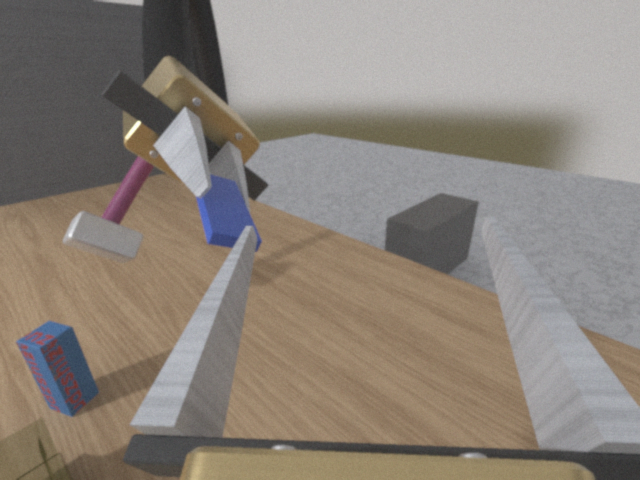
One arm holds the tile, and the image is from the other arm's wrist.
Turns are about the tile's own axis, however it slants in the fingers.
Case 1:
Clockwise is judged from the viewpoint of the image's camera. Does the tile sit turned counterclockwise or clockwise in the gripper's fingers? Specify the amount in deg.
20.6° counterclockwise
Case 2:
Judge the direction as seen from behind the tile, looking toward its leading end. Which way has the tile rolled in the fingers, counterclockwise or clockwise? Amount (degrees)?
20.6° clockwise
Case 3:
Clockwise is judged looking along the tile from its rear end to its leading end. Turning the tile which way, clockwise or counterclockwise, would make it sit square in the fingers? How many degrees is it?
20.6° counterclockwise
